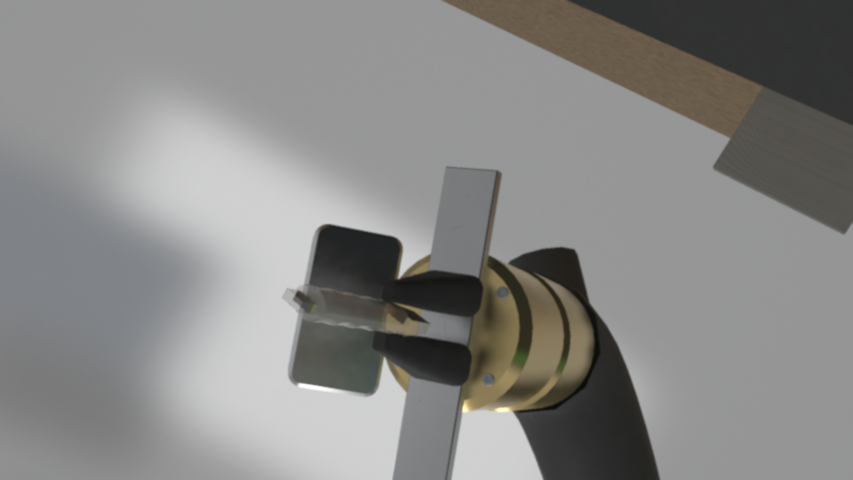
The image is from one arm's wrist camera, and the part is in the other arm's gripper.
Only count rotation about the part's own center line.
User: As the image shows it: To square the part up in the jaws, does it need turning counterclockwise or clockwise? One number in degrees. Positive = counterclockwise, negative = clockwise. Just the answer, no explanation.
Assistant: 24

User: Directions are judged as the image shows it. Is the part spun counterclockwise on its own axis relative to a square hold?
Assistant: no

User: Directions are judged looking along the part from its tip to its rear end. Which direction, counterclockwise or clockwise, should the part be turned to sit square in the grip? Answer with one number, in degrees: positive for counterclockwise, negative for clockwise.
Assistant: 24

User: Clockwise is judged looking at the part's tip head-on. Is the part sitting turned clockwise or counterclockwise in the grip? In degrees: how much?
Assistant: 24 deg clockwise

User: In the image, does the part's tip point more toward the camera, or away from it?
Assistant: toward
